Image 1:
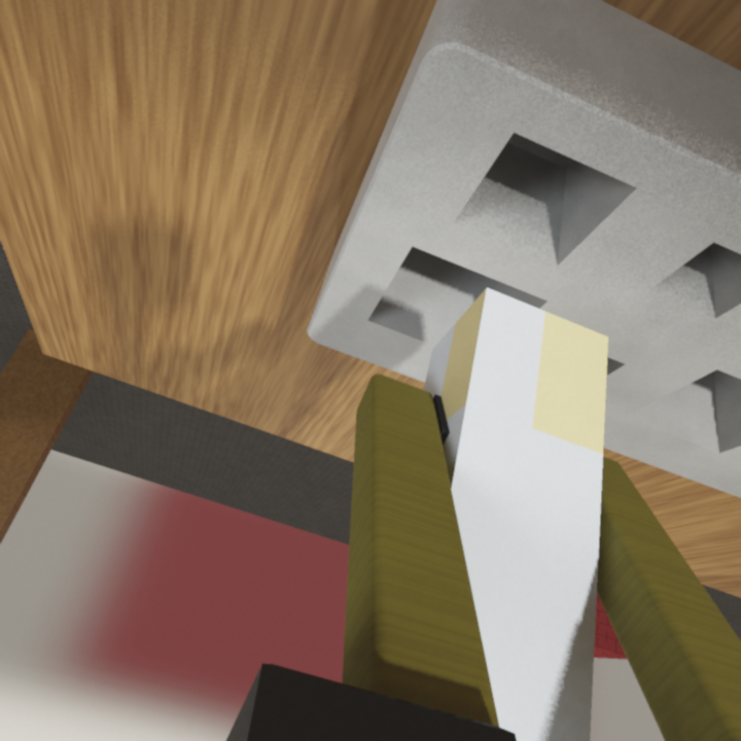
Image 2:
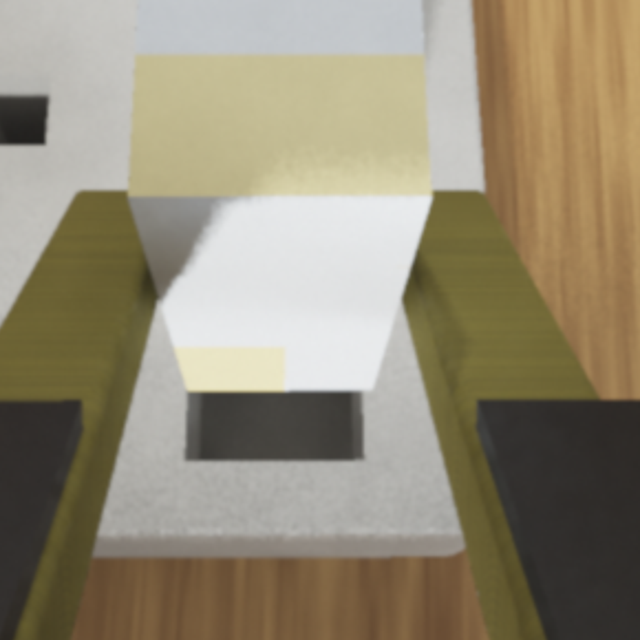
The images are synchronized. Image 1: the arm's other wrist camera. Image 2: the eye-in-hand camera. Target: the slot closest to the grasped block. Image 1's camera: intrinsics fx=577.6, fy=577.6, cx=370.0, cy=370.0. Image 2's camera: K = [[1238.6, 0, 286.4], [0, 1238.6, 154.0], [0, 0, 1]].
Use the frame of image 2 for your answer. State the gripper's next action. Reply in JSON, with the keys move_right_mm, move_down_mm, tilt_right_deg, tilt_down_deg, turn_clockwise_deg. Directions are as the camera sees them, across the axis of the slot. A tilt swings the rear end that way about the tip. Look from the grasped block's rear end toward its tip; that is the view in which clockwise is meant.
{"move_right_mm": -1.2, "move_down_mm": 1.1, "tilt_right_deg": 0, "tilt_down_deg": 0, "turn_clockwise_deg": 0}

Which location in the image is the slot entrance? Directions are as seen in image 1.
[538, 206]

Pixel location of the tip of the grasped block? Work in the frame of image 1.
[513, 343]

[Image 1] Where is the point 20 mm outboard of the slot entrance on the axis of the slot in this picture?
[530, 266]

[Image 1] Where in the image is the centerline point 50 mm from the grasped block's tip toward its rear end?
[481, 573]

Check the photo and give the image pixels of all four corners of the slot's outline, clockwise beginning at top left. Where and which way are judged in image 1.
[513, 132], [636, 188], [557, 266], [453, 222]

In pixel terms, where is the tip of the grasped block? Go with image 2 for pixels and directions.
[279, 301]

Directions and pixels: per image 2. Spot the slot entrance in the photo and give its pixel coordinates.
[274, 371]

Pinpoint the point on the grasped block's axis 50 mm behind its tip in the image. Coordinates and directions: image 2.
[279, 179]

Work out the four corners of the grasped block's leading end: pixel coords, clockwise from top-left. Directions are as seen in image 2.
[192, 217], [366, 217], [371, 389], [187, 390]

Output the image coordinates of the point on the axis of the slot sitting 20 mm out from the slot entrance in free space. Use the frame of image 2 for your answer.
[273, 344]

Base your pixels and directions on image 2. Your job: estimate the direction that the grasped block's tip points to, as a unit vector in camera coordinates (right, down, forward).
[-0.01, 0.39, 0.92]

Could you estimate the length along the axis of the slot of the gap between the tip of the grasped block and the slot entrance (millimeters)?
42.0 mm

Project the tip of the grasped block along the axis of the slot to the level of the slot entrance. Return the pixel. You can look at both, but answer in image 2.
[281, 365]

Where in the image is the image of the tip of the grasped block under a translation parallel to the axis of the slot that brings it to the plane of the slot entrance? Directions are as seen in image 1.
[531, 207]
